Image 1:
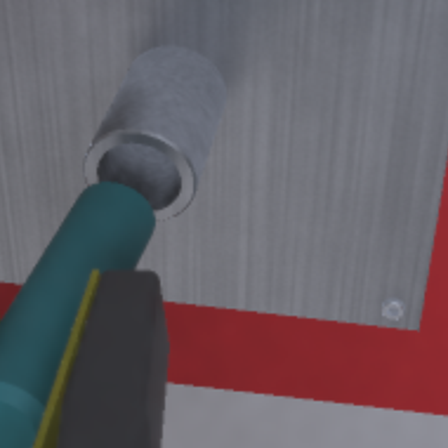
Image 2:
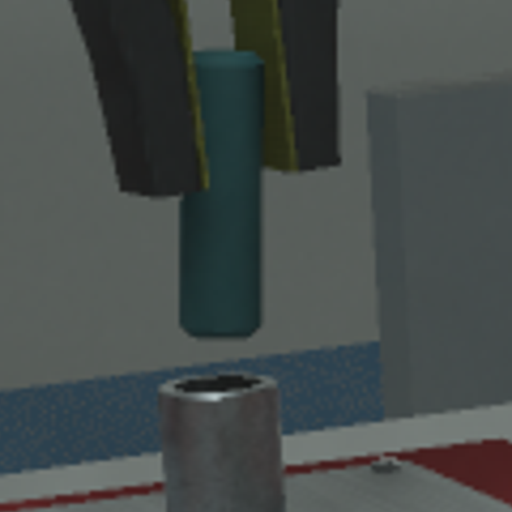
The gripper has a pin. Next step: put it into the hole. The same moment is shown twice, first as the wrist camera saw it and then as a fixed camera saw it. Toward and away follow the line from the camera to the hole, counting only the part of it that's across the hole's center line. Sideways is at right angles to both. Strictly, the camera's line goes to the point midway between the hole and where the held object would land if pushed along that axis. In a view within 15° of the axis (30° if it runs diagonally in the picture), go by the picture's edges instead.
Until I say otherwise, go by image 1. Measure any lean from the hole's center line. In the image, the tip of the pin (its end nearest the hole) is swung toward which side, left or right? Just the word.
right
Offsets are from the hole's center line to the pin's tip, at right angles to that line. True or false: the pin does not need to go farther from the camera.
True
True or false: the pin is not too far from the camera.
False
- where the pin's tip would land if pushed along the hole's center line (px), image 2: (223, 382)
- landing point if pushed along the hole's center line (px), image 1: (131, 180)
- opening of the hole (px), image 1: (139, 178)
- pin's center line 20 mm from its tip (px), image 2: (221, 191)
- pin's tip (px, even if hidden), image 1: (119, 209)
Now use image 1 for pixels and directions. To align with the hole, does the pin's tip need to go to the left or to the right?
right
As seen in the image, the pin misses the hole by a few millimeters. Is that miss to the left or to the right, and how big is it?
To the left, 1 mm
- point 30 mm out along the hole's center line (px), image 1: (76, 325)
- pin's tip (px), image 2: (220, 335)
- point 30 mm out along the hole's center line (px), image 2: (203, 169)
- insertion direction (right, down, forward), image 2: [0.05, 0.97, 0.25]
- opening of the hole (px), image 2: (217, 384)
